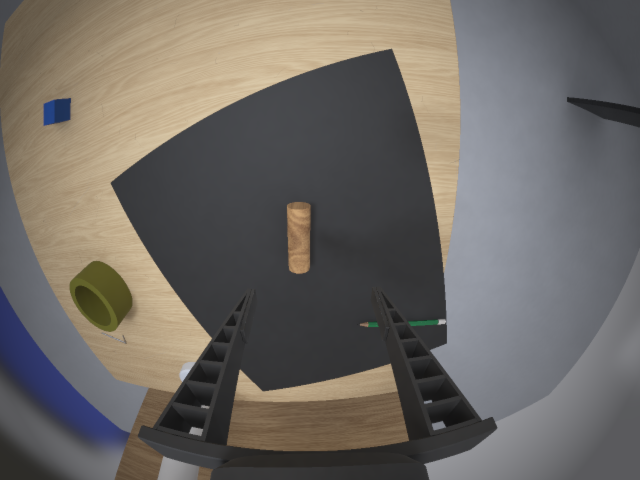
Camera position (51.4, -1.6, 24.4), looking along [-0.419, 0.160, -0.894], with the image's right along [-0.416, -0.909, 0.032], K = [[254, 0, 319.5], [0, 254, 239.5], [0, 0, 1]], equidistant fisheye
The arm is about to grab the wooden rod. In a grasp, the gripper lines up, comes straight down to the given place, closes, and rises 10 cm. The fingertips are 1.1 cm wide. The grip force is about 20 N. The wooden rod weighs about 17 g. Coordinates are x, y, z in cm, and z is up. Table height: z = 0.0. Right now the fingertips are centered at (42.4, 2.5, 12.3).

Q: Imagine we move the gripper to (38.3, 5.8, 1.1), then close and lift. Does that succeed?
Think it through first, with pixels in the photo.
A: Open fingertips: (269, 266) and (334, 266)
Their height above the table: 1.1 cm
Way in: clear.
The fingers overlap it by 1.2 cm from their tips.
Width at the pads: 2.2 cm
Once gripped, the pads press on it head-on.
Weight: about 17 g
Center of mass: (298, 238), 3.4 cm horizontally from the middle of where it's gripped
The pads can hold that.
Answer: Yes

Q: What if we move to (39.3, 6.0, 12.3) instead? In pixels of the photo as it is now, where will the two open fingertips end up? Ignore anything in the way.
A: (240, 340) and (338, 341)

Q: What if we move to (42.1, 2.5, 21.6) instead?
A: (228, 447) and (414, 441)

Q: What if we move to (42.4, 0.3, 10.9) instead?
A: (289, 270) and (397, 267)

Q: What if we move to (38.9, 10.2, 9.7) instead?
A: (212, 331) and (290, 334)

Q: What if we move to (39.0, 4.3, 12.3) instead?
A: (262, 337) and (361, 335)

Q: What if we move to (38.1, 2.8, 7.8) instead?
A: (290, 298) and (372, 296)

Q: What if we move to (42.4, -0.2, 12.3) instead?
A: (295, 280) and (411, 276)

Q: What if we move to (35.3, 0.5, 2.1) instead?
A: (325, 276) and (389, 273)
